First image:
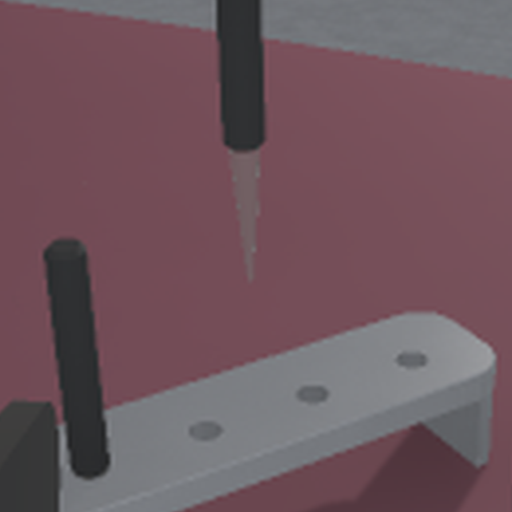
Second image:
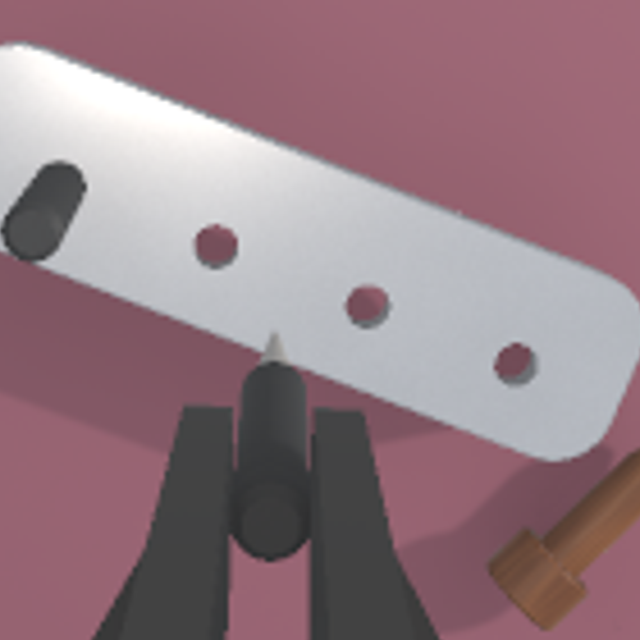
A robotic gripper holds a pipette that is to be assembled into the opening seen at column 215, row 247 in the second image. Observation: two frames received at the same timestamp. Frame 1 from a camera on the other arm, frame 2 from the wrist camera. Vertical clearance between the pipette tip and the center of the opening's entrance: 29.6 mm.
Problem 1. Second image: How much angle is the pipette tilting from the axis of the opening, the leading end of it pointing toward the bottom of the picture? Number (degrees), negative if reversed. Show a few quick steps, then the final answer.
Leading end at (275, 336)
50 mm back along its center line: (272, 459)
If it were straight, that would be at (296, 442)
The difference has a component of 17.4 px toward the bottom of the picture
At about 10.26 px/mm, that's 17.4 / 10.26 = 1.7 mm
Its rear end leans asin(1.7 / 50) = 2° that way, so its leading end points toward the top of the picture
So: -2
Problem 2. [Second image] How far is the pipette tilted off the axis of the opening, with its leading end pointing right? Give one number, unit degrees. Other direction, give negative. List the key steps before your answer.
Leading end at (275, 336)
50 mm back along its center line: (272, 459)
If it were straight, that would be at (296, 442)
The difference has a component of 24.7 px left
At about 10.56 px/mm, that's 24.7 / 10.56 = 2.3 mm
Its rear end leans asin(2.3 / 50) = 3° that way, so its leading end points right
So: 3
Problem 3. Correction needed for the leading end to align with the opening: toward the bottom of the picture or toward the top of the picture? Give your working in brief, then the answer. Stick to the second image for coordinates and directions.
Leading end at (275, 336), opening at (215, 247)
Gap along the axis ≈ 29.6 mm
Pushed straight in, it lands at (266, 292)
Its miss has a component of 46.3 px toward the bottom of the picture
Scale that way ≈ 7.2 px/mm
Offset = 46.3 / 7.2 = 6.4 mm
So: Up
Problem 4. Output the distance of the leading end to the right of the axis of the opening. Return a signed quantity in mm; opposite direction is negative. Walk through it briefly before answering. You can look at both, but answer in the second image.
Leading end at (275, 336), opening at (215, 247)
Gap along the axis ≈ 29.6 mm
Pushed straight in, it lands at (266, 292)
Its miss has a component of 49.9 px right
Scale that way ≈ 7.31 px/mm
Offset = 49.9 / 7.31 = 6.8 mm
So: 6.8
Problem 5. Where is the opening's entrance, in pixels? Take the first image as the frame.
(205, 430)
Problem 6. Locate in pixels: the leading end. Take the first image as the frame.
(250, 279)
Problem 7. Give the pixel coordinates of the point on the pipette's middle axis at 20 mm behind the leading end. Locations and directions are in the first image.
(245, 174)
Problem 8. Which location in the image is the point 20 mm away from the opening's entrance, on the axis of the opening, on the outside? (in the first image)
(198, 334)
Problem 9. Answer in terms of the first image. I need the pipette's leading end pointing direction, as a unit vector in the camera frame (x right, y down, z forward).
[0.01, 0.85, 0.52]
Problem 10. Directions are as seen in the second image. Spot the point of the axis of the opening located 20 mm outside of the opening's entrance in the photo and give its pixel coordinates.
(217, 271)
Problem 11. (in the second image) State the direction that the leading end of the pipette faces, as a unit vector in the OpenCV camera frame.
[-0.03, -0.18, 0.98]
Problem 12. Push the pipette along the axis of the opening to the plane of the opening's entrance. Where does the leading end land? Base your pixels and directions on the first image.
(256, 425)
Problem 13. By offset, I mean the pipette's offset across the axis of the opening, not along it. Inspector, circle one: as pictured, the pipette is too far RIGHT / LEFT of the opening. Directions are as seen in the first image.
Right
